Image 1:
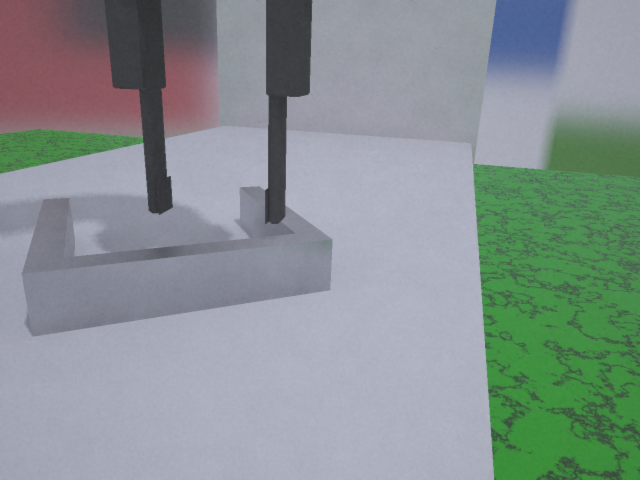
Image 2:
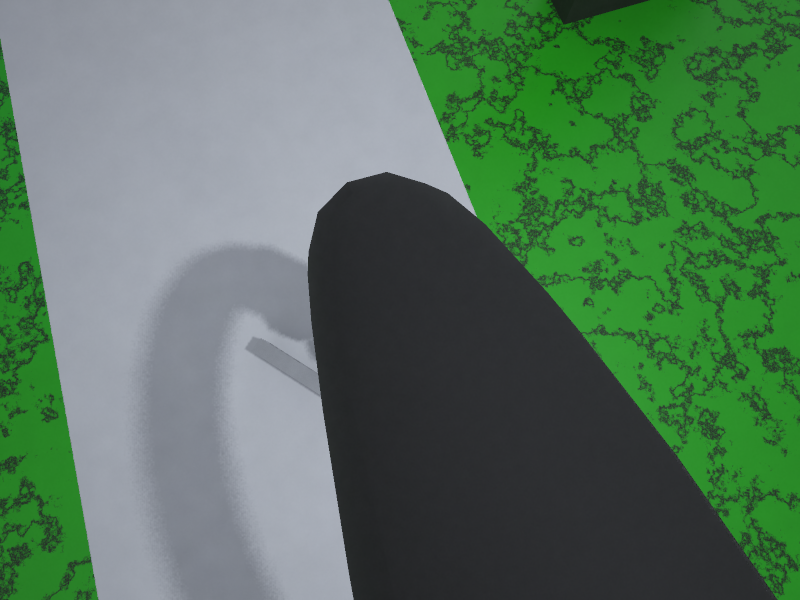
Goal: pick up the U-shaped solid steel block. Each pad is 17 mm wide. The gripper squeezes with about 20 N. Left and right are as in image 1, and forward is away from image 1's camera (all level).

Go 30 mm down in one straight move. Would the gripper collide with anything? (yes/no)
yes
